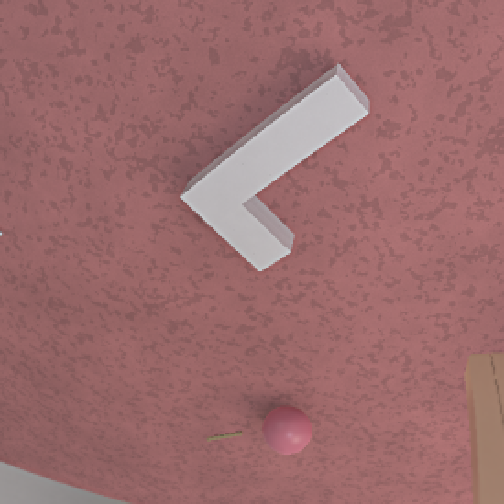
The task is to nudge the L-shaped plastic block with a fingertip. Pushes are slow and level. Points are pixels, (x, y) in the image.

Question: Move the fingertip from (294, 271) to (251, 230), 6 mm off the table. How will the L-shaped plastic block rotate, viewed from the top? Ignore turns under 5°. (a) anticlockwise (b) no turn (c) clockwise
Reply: c
